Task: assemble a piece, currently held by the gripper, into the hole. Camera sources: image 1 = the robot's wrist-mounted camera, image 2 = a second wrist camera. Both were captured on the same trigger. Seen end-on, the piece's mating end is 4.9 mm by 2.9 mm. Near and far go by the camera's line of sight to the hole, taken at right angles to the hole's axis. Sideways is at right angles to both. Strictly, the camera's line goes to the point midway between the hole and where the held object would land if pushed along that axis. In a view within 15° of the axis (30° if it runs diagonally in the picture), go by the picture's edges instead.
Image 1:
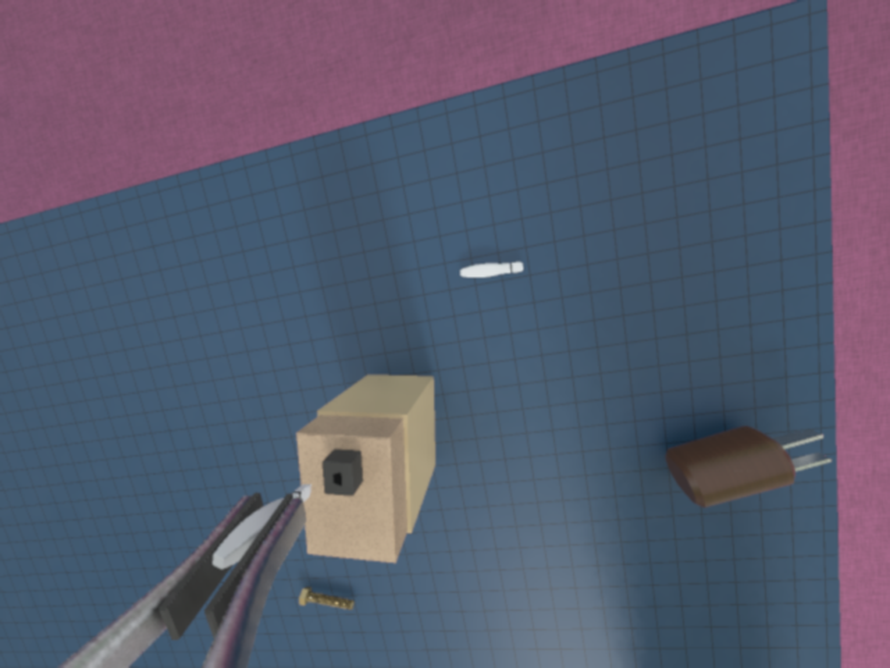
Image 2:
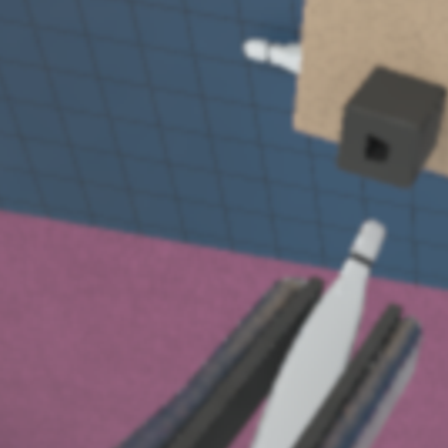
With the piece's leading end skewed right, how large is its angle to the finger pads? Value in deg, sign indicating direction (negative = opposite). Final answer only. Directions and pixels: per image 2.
-11

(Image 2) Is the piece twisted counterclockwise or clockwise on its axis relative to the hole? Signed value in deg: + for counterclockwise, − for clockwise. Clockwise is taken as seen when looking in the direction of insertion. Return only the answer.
-10

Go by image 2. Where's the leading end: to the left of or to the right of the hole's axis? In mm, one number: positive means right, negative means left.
5.6

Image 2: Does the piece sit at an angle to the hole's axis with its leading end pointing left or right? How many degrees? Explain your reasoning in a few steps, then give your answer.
Leading end at (374, 229)
20 mm back along its center line: (312, 373)
If it were straight, that would be at (290, 365)
The difference has a component of 23.2 px right
At about 8.81 px/mm, that's 23.2 / 8.81 = 2.6 mm
Its rear end leans asin(2.6 / 20) = 7° that way, so its leading end points left
Answer: Left, 7°

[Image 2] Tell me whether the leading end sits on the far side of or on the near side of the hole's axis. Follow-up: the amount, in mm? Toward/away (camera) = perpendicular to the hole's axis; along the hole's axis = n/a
Far side, 1.3 mm
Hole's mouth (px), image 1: (337, 479)
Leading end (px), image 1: (308, 488)
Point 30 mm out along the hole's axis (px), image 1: (288, 538)
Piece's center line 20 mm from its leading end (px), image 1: (261, 526)
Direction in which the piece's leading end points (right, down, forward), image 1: [0.27, -0.13, 0.95]
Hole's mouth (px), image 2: (377, 150)
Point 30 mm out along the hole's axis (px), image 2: (250, 334)
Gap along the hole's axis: 10.6 mm
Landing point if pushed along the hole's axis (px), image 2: (408, 173)
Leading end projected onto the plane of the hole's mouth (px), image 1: (323, 471)

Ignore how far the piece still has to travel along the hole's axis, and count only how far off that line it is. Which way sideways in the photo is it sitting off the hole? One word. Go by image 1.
left

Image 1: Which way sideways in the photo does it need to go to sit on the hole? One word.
right
